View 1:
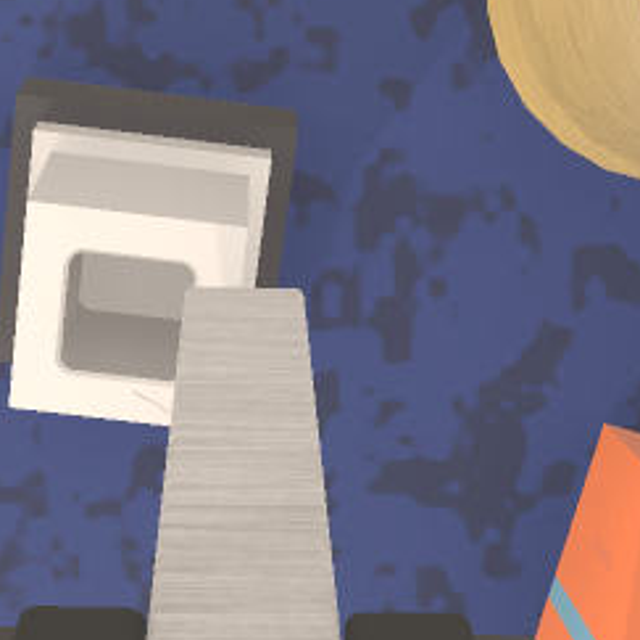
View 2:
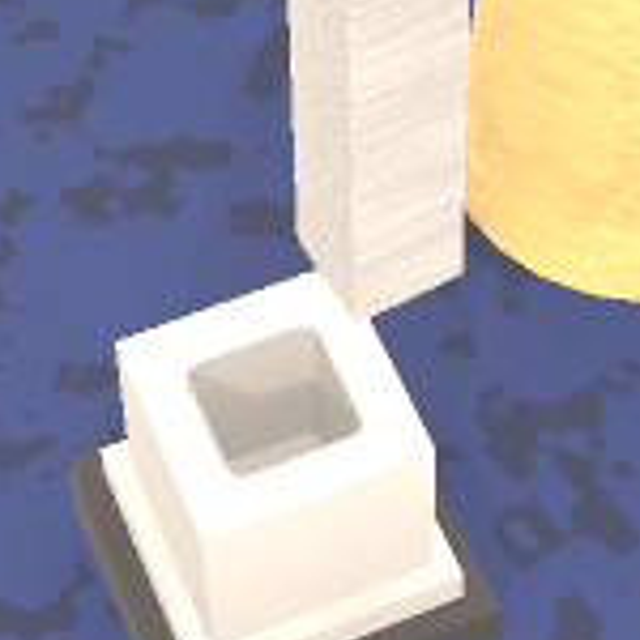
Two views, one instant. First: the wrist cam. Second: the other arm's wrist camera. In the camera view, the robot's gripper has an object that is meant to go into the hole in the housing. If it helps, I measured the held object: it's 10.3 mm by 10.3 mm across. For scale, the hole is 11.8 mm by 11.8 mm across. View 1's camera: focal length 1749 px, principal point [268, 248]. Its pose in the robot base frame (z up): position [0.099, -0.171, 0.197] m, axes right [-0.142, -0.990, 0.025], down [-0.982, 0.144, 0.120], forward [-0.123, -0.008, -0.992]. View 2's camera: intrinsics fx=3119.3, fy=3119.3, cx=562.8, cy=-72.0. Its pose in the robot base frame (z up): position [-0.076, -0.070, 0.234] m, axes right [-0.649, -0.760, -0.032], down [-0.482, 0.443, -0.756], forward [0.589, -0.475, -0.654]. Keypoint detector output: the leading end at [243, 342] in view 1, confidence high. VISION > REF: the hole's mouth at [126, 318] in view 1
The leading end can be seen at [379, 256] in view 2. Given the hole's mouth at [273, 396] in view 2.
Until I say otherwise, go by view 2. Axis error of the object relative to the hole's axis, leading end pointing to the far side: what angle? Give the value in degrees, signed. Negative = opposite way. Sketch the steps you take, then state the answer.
Leading end at [379, 256]
30 mm back along its center line: [378, 23]
If it were straight, that would be at [378, 30]
The difference has a component of 6.8 px to the far side
At about 10.47 px/mm, that's 6.8 / 10.47 = 0.6 mm
Its back end leans asin(0.6 / 30) = 1° that way, so its leading end points to the near side
Answer: -1
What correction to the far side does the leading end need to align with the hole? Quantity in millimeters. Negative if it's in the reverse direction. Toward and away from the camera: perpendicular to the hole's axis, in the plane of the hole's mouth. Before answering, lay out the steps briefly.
View 2: leading end at [379, 256], hole at [273, 396]
View 1: leading end at [243, 342], hole at [126, 318]
Let g be the gap along the axis, d the offset away from view 2's camera, and s the offset to the right in view 2
s ≈ 9.1 mm
In view 2 it looks 10.8 mm out along the axis: 0.52 g + 0.85 d - 0.03 s = 10.8
In view 1 it looks -0.2 mm out along the axis: 0.34 g - 0.91 d + 0.24 s = -0.2
Solving: g = 10.6 mm, d = 6.6 mm
Answer: -6.6
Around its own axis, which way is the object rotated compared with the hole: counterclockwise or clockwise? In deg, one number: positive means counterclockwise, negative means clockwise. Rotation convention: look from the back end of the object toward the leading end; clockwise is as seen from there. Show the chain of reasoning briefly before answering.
Across its leading end, its midline runs from [329, 279] to [429, 233]
Matched to the hole, that would run from [326, 275] to [432, 237]
So it's rolled about 6° counterclockwise
Answer: 6
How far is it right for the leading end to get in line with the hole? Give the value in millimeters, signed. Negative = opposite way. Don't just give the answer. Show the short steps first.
Leading end at [379, 256], hole at [273, 396]
Gap along the axis ≈ 10.5 mm
Pushed straight in, it lands at [379, 326]
Its miss has a component of 108.1 px right
Scale that way ≈ 11.93 px/mm
Offset = 108.1 / 11.93 = 9.1 mm
Answer: -9.1
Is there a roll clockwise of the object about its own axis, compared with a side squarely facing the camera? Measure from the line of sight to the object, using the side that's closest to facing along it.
no
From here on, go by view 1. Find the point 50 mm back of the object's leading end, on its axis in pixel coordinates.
[242, 611]
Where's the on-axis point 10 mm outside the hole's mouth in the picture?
[118, 356]
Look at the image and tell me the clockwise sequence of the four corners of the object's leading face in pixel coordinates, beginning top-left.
[190, 290], [298, 291], [295, 394], [189, 392]
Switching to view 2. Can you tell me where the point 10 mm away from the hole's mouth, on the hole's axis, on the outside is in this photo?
[270, 330]
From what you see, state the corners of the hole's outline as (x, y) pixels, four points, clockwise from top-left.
[182, 365], [312, 317], [366, 427], [233, 477]
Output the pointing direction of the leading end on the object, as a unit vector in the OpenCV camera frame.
[-0.04, 0.66, 0.75]
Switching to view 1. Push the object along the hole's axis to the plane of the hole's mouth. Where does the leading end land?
[244, 304]
